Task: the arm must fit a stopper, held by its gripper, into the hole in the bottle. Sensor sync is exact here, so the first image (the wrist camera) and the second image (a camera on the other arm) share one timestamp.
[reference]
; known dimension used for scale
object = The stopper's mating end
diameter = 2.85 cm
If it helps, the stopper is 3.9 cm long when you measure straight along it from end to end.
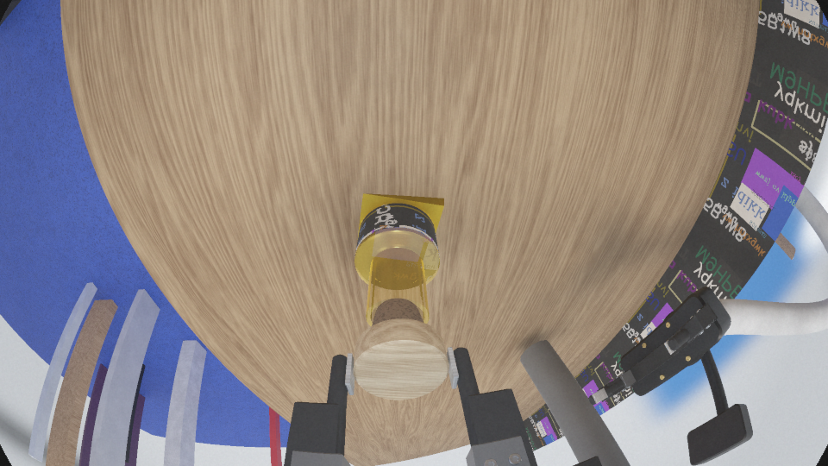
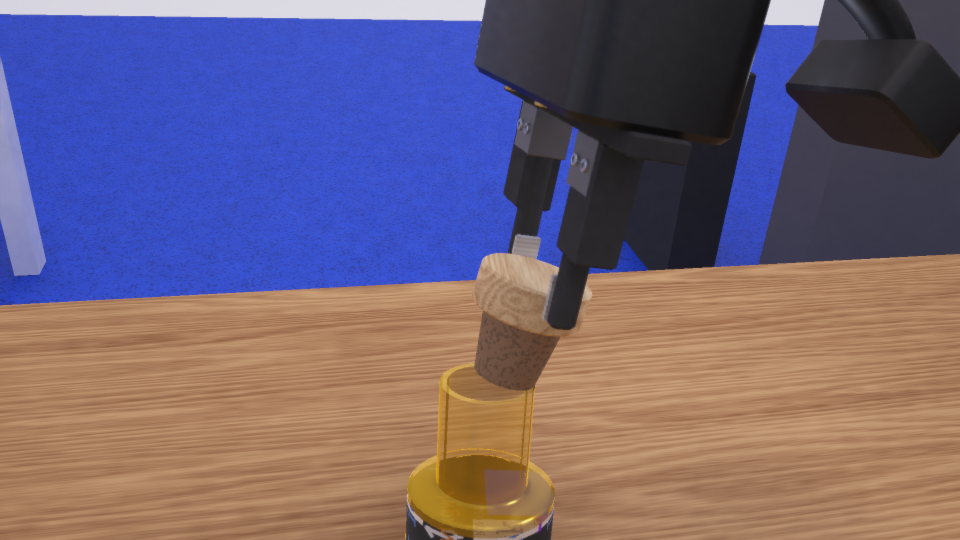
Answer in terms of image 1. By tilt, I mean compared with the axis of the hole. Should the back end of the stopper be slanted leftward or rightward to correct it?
It should be slanted leftward.

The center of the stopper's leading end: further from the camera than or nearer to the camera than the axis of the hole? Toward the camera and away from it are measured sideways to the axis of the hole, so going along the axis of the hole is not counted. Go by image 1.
nearer

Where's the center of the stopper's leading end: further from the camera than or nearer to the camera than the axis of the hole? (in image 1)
nearer

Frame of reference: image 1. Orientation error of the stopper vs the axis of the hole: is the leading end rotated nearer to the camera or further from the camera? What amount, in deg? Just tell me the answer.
further, 13°
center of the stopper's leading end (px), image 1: (397, 315)
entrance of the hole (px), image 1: (397, 318)
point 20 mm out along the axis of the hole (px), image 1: (397, 350)
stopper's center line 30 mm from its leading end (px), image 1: (400, 358)
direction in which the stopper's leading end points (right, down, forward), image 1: [-0.09, -0.39, 0.91]
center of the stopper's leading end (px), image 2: (504, 374)
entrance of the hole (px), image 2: (487, 382)
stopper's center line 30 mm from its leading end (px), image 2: (529, 299)
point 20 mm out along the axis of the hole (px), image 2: (490, 330)
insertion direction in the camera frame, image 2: [-0.05, 0.95, 0.30]
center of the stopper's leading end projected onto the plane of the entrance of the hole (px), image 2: (504, 381)
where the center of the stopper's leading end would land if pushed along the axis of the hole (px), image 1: (397, 311)

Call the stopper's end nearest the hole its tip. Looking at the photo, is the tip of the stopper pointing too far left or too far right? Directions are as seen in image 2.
It's pointing too far left.
